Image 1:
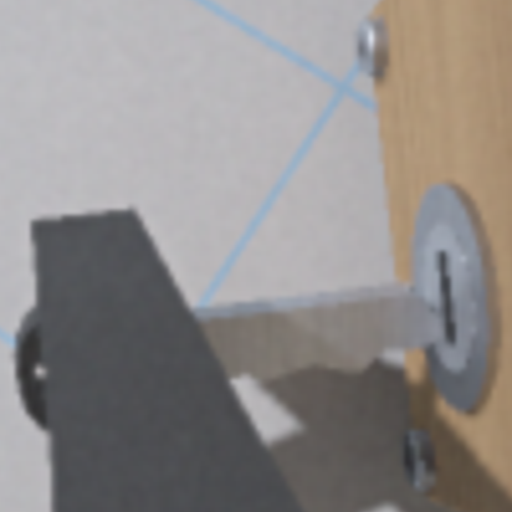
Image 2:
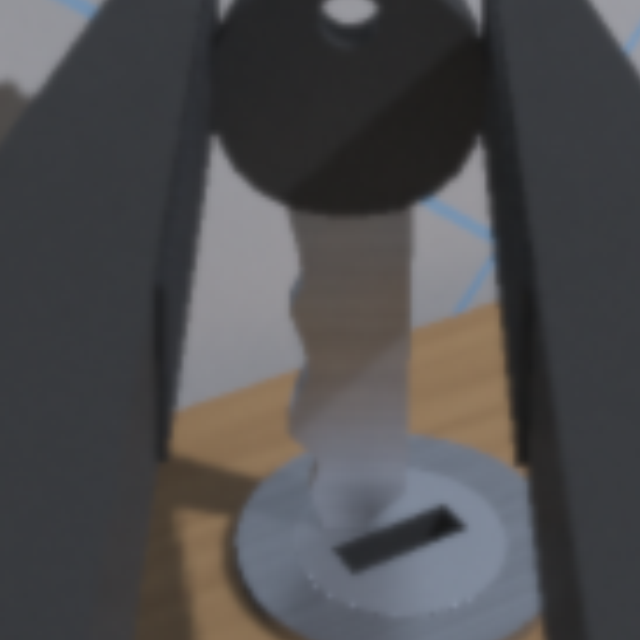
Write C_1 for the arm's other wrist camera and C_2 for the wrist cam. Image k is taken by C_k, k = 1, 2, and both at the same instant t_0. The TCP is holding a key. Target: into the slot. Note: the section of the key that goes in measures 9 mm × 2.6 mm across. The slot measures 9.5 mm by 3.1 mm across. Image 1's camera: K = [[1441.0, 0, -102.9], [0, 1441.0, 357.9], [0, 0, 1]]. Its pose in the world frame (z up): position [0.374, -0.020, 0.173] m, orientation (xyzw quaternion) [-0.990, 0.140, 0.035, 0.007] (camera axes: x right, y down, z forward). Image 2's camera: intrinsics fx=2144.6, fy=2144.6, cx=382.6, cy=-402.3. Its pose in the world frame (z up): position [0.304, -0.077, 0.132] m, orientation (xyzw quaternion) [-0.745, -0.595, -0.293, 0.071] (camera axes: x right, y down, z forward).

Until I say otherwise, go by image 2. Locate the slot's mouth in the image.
[400, 539]
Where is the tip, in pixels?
[342, 515]
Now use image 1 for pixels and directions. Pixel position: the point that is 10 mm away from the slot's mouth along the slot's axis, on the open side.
[346, 309]
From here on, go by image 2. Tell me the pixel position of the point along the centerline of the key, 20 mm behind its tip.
[346, 269]
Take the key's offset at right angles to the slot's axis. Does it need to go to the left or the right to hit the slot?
right
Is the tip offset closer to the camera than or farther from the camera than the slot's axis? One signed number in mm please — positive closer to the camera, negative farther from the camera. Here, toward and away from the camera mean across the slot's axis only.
-2
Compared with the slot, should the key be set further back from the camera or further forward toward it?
Further forward
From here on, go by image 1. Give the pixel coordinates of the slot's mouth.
[447, 297]
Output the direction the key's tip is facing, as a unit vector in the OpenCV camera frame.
[0.99, -0.12, -0.07]
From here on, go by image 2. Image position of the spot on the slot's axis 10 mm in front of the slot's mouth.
[404, 416]
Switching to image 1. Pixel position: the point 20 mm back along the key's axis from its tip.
[240, 346]
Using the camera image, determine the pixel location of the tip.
[436, 322]
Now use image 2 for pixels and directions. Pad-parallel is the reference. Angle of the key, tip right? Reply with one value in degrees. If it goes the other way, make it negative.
0
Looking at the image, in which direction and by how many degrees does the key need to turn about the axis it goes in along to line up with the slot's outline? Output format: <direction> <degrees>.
counterclockwise 31
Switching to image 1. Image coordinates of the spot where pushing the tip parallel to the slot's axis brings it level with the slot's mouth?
[438, 322]
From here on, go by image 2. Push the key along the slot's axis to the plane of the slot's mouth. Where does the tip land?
[342, 517]
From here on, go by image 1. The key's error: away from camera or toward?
Away from the camera.
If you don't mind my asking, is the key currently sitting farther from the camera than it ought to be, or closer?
farther
